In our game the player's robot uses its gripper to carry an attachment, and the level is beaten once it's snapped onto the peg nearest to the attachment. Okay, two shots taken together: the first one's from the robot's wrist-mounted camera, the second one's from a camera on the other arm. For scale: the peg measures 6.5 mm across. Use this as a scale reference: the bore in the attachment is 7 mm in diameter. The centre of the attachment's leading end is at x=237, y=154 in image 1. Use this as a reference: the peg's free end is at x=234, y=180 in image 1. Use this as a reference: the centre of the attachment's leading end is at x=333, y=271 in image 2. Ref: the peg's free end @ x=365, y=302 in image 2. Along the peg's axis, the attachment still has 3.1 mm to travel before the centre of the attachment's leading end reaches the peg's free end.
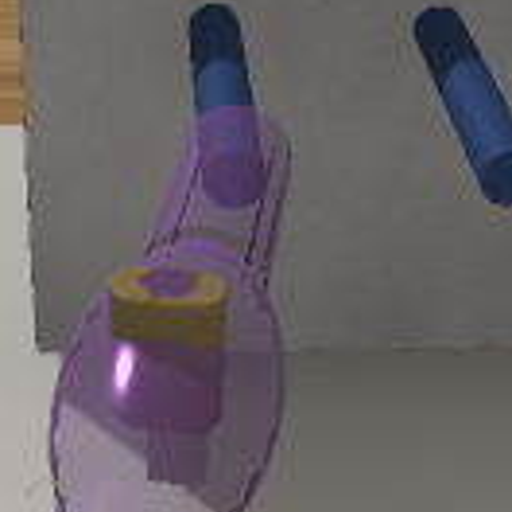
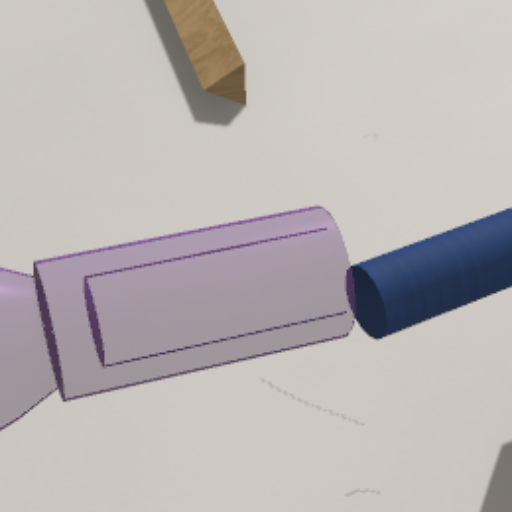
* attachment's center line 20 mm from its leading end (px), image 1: x=207, y=265
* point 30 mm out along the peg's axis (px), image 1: x=257, y=361
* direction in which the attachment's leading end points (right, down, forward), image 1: [0.17, -0.47, 0.87]
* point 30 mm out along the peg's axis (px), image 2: x=17, y=434
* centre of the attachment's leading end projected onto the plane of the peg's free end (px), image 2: x=367, y=258
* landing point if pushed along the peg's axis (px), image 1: x=235, y=139
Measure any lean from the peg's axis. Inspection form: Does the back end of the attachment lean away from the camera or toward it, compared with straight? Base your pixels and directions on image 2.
The back end leans 7.9° away from the camera.
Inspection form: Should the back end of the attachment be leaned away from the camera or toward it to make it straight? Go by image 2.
The back end should be leaned 7.9° toward the camera.
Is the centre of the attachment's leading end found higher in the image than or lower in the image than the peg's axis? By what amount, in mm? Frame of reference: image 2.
3.3 mm higher
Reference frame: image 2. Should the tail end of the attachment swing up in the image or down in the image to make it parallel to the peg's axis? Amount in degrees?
7.9° down
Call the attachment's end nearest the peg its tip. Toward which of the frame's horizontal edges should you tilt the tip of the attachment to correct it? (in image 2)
Toward the top edge
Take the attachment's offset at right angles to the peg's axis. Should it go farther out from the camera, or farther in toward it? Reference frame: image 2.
Farther out from the camera, 3.2 mm.
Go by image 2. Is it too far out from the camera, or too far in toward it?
Too far in toward the camera, 3.2 mm.
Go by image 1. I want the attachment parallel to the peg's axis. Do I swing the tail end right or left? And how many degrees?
11.0° right
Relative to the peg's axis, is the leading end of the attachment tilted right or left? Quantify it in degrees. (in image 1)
11.0° right
